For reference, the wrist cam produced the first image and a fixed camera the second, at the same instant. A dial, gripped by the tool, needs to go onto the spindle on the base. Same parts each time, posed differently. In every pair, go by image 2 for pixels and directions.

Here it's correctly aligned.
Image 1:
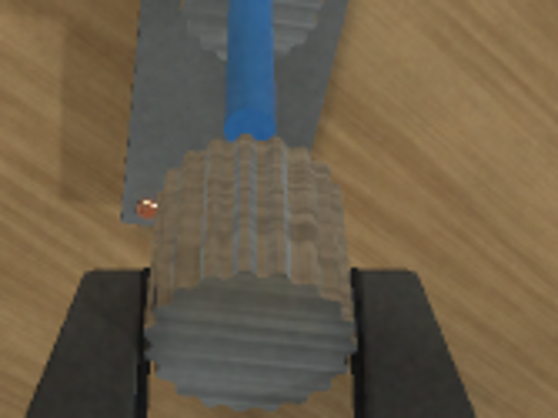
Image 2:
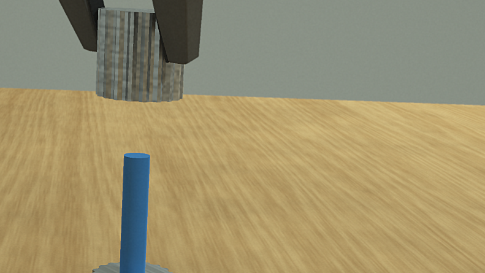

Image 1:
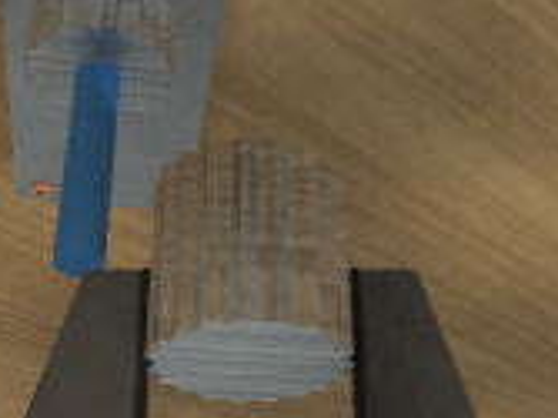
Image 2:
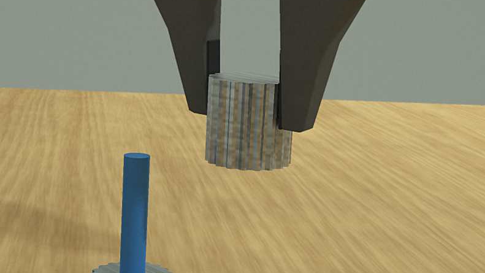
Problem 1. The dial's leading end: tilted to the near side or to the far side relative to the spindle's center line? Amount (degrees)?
far side, 0.8 deg
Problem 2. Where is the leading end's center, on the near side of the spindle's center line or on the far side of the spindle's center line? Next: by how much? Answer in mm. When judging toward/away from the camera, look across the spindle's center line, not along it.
near side, 1 mm

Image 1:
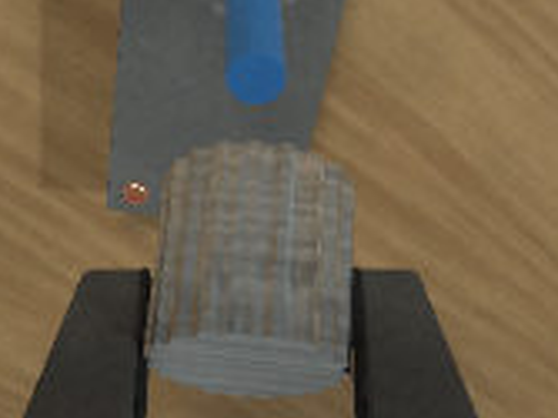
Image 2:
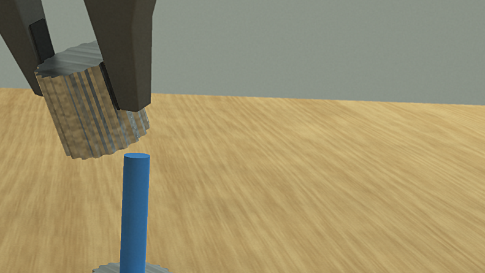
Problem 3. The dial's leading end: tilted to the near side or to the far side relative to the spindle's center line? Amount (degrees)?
far side, 12.8 deg
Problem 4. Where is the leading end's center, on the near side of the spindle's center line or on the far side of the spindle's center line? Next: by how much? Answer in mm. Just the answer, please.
near side, 8 mm

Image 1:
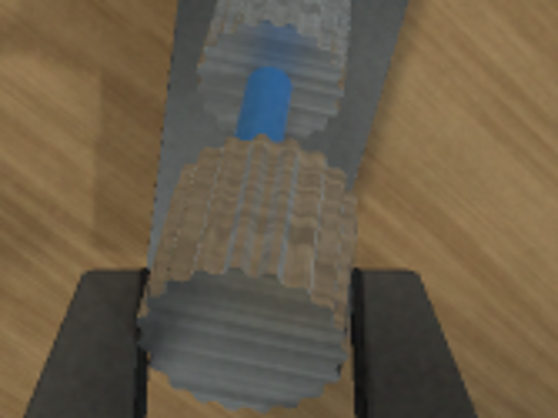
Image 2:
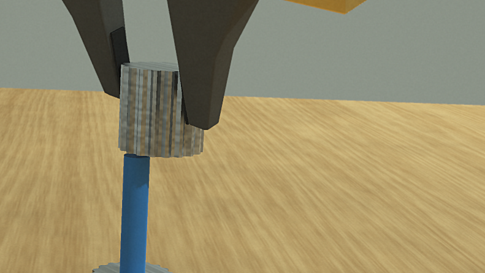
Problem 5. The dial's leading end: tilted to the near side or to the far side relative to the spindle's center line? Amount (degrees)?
0.0 deg
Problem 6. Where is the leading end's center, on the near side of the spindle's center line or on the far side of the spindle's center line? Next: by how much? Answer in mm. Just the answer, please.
far side, 2 mm
